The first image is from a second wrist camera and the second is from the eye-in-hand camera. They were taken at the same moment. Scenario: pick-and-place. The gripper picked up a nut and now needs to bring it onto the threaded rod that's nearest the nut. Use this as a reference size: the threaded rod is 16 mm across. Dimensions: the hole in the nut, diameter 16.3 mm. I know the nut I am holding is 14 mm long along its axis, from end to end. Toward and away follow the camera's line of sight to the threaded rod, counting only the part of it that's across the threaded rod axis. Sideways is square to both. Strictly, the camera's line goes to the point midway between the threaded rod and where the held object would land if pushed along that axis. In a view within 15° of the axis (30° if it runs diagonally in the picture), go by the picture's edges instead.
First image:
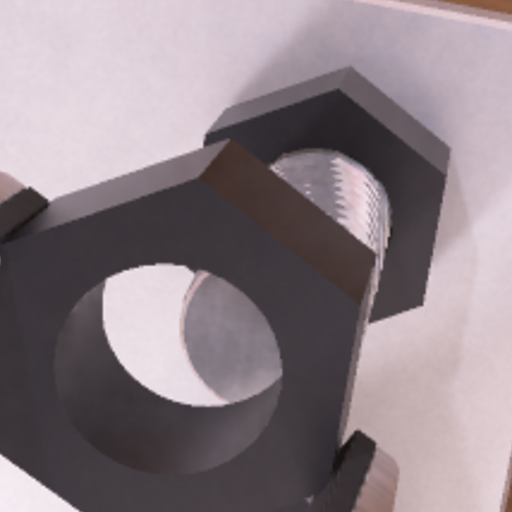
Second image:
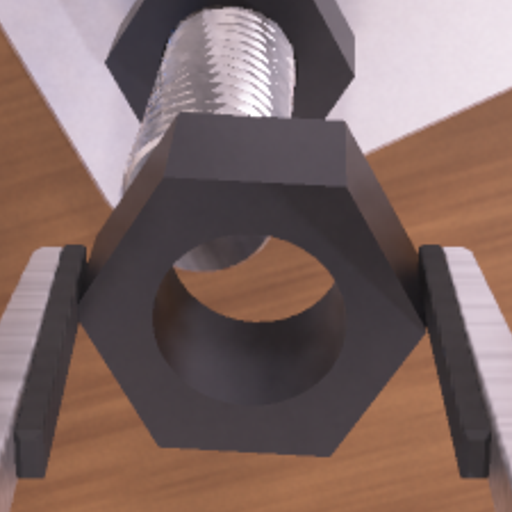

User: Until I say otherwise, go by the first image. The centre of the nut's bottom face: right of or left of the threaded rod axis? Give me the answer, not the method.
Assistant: left
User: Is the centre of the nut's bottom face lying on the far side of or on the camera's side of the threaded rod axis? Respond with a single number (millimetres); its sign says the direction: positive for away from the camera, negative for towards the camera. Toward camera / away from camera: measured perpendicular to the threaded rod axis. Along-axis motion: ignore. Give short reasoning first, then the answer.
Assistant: The first image: leading end at (205, 311), threaded rod at (269, 332)
The second image: leading end at (256, 243), threaded rod at (200, 203)
Let g be the gap along the axis, d the offset away from the first image's camera, and s the offset to the right in the first image
s ≈ -5.5 mm
In the first image it looks 0.2 mm out along the axis: 0.36 g + 0.93 d + 0.05 s = 0.2
In the second image it looks 2.5 mm out along the axis: 0.46 g - 0.81 d + 0.37 s = 2.5
Solving: g = 6.4 mm, d = -2.0 mm
Answer: -2.0
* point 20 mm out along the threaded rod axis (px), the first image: (231, 425)
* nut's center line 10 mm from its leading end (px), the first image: (179, 354)
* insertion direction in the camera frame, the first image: [-0.10, -0.23, 0.97]
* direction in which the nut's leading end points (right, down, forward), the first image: [-0.08, -0.21, 0.97]
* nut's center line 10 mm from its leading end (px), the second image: (251, 299)
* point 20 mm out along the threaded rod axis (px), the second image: (176, 312)
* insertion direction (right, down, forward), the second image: [0.06, -0.33, 0.94]
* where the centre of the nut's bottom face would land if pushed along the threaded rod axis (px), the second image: (260, 212)
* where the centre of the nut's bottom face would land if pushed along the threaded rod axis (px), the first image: (218, 287)
